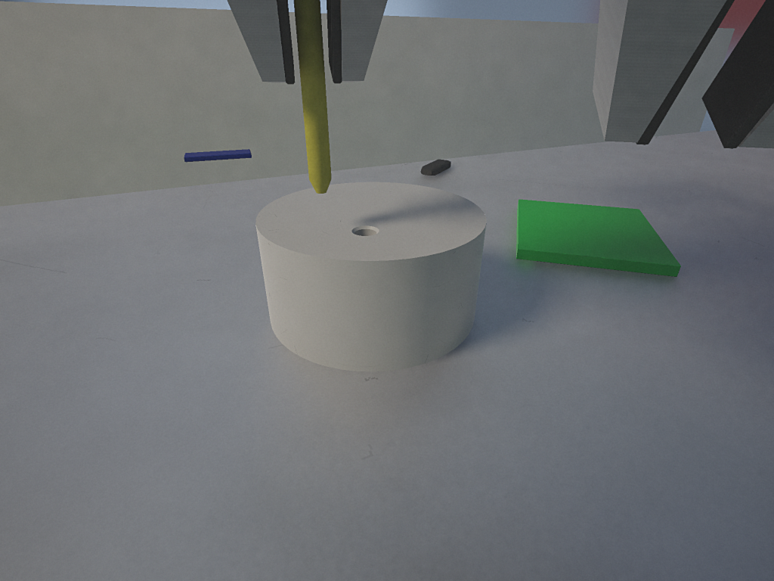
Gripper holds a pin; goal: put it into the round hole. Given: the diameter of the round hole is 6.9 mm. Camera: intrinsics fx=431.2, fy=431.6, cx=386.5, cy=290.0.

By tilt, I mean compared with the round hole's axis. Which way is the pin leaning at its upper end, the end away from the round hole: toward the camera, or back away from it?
Back away from it

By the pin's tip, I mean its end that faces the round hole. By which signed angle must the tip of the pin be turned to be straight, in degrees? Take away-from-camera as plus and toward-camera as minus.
+3°

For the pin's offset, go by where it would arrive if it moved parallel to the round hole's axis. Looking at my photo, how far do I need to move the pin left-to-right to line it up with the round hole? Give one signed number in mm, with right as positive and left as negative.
+12.7 mm

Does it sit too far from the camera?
Yes.

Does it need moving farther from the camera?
No.

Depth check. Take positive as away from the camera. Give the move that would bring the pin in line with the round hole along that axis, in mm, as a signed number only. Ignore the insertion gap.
-2.3
